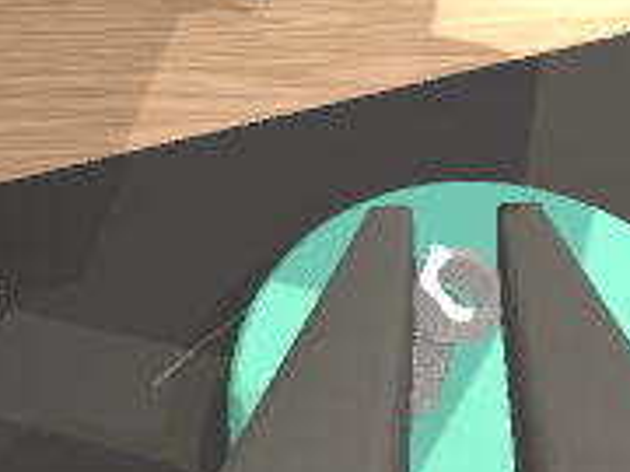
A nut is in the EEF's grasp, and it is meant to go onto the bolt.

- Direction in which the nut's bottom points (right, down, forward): [-0.31, 0.64, 0.70]
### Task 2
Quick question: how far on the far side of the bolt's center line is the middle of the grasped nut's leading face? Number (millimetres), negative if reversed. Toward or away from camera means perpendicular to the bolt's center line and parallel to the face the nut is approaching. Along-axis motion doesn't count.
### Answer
-2.6
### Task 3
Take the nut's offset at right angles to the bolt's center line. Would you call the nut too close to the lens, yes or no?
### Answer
Yes
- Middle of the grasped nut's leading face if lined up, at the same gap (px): (447, 288)
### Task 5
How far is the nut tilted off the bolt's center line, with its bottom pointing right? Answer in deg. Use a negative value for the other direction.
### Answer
-11
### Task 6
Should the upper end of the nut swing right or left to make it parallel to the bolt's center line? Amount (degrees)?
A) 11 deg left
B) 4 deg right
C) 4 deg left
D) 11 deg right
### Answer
A
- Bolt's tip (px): (442, 306)
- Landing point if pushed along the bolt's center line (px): (443, 325)
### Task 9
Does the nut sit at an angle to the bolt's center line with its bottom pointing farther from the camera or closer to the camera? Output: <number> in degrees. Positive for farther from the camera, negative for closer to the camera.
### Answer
-4
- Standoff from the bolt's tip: 3.7 mm
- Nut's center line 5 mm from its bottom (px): (465, 283)
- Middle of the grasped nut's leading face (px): (449, 308)
